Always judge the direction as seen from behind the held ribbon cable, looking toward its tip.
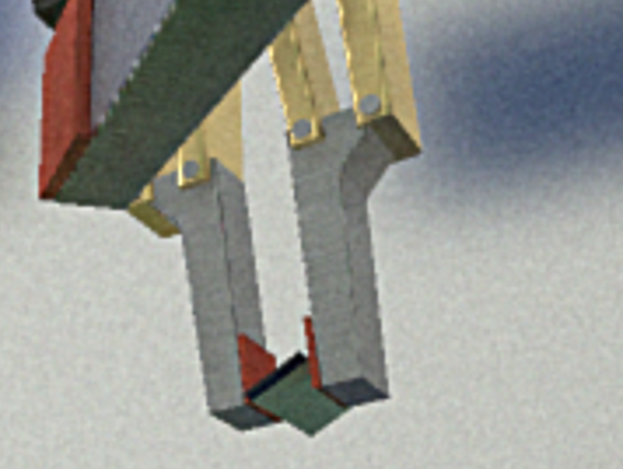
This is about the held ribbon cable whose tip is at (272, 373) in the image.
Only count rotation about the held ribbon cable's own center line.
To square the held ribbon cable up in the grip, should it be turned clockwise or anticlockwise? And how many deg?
Anticlockwise, 25°
